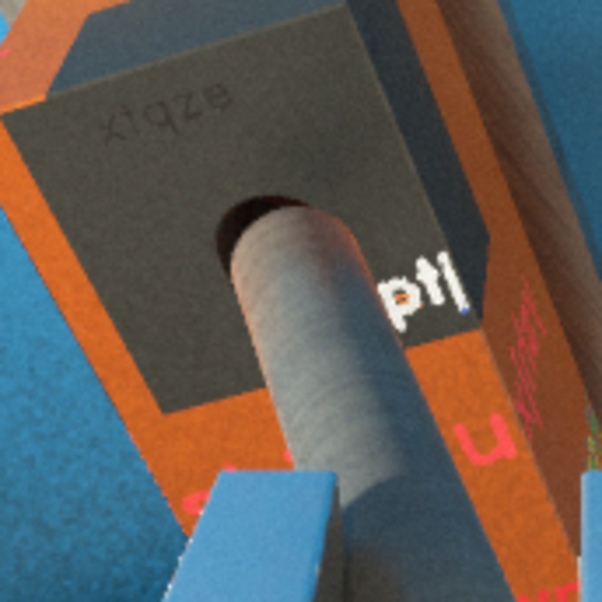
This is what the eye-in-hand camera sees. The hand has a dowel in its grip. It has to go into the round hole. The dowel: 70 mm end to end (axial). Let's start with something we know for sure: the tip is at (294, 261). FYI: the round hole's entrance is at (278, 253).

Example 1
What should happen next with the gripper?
Swing the dowel's rear end 16° to the left and 7° away from the viewer, pivoting on its tip. Shift the dowel 0.0015 m to the left and 0.0047 m away from the viewer. Then guide it straight in.
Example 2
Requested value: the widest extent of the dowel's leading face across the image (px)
113 px
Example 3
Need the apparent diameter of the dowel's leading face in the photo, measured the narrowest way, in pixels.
99 px
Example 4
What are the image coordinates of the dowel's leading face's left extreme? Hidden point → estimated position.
(239, 252)
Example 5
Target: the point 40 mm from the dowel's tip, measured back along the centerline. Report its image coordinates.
(399, 534)
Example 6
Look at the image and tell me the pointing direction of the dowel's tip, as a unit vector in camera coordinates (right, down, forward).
[-0.30, -0.57, 0.76]
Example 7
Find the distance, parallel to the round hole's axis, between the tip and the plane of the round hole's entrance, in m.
0.0085 m
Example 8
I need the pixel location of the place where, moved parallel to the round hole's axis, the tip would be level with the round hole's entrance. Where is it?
(307, 212)
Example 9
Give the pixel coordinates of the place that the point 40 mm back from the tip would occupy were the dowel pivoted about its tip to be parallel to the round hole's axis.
(219, 559)
